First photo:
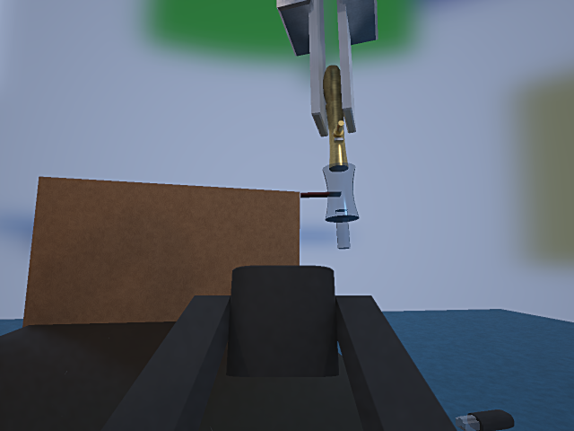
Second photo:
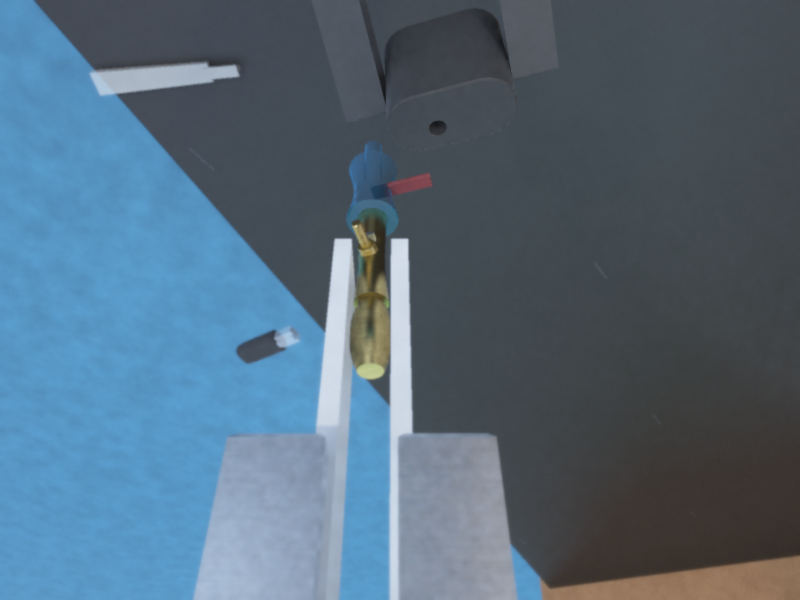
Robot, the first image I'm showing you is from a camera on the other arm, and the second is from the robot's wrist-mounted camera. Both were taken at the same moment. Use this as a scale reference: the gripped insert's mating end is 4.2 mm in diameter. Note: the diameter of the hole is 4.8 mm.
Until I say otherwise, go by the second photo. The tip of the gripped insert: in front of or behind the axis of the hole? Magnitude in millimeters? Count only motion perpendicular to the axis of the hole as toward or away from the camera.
in front, 1 mm
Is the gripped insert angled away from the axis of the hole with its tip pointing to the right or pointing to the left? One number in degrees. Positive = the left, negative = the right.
0
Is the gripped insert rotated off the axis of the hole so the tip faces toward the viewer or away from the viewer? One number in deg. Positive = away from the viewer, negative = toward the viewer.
8
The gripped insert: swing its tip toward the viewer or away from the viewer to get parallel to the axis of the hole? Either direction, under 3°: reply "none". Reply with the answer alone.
toward
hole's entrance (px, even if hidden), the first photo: (295, 272)
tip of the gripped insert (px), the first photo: (344, 248)
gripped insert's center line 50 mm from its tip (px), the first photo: (335, 113)
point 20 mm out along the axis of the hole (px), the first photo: (294, 217)
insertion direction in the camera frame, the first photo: [0.00, 0.93, -0.36]
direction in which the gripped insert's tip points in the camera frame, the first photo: [0.03, 0.97, -0.23]
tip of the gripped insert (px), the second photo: (373, 147)
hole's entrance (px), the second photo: (437, 128)
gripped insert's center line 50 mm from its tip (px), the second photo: (371, 291)
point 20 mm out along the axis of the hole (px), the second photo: (443, 182)
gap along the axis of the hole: 7 mm
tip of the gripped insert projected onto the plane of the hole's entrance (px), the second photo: (373, 129)
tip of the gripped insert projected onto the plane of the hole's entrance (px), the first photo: (345, 269)
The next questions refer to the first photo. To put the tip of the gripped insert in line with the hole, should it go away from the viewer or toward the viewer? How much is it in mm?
away, 3 mm
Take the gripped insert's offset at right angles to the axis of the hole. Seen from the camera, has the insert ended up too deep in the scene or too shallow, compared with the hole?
Too shallow
